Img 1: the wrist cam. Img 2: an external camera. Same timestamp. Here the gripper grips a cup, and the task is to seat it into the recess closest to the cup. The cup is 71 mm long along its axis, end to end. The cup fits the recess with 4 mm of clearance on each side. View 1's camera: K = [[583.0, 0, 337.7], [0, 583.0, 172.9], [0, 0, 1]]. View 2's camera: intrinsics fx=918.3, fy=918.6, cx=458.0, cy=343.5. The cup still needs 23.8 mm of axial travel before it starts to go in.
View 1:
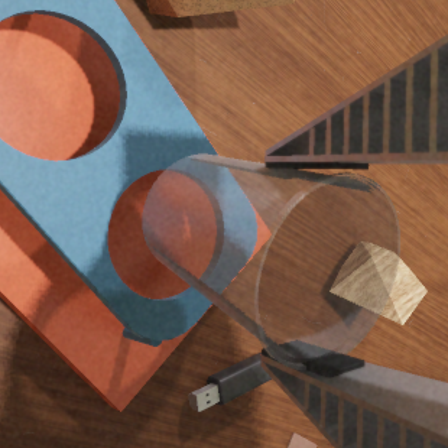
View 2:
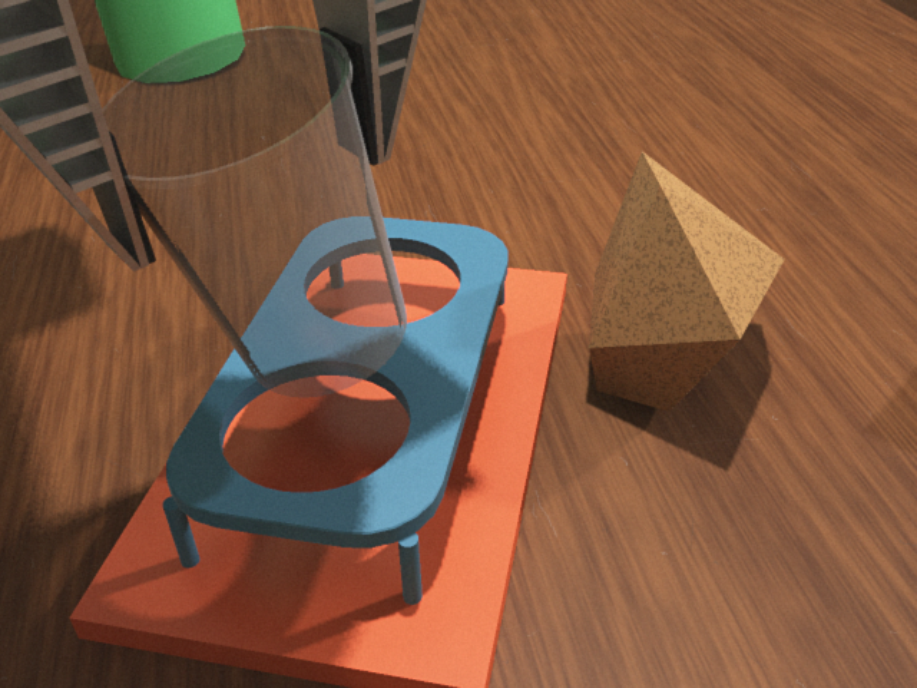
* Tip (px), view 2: (326, 333)
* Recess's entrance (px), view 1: (170, 234)
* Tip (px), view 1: (198, 212)
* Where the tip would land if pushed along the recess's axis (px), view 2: (336, 401)
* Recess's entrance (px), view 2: (315, 421)
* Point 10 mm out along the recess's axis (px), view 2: (311, 393)
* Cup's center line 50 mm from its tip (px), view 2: (256, 179)
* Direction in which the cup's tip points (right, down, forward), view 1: [-0.70, -0.19, 0.69]
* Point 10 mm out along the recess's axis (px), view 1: (184, 234)
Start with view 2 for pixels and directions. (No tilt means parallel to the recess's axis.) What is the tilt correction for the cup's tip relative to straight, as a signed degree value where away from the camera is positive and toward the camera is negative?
-5°
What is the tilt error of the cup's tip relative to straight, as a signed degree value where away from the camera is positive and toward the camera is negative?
+5°
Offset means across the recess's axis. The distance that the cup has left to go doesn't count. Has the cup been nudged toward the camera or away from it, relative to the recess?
Away from it
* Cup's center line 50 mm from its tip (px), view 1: (287, 251)
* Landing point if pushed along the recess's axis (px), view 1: (163, 212)
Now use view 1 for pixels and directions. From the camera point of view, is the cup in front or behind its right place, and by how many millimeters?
In front, 4 mm
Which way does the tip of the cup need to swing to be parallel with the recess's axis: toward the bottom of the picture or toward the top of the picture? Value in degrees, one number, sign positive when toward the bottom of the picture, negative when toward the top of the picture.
13
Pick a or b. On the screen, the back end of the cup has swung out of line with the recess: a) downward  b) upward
a
